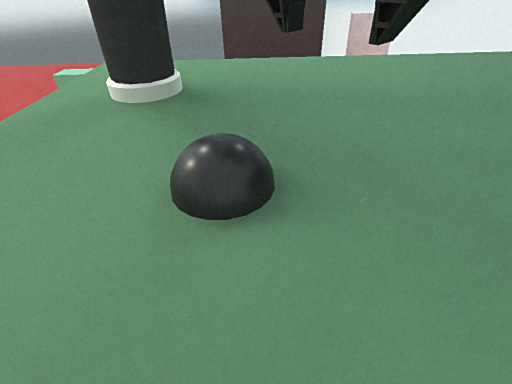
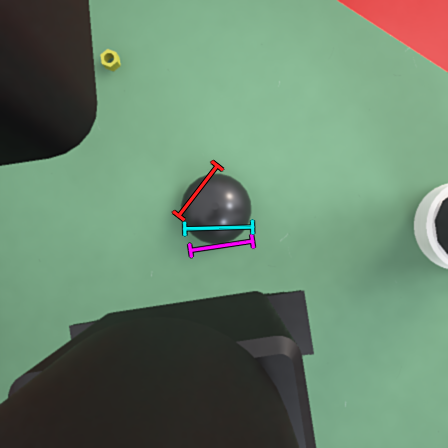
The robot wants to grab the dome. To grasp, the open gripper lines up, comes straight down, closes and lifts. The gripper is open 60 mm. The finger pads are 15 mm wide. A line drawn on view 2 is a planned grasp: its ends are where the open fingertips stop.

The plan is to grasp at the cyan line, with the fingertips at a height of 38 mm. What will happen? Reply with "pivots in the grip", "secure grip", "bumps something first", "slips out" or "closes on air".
closes on air
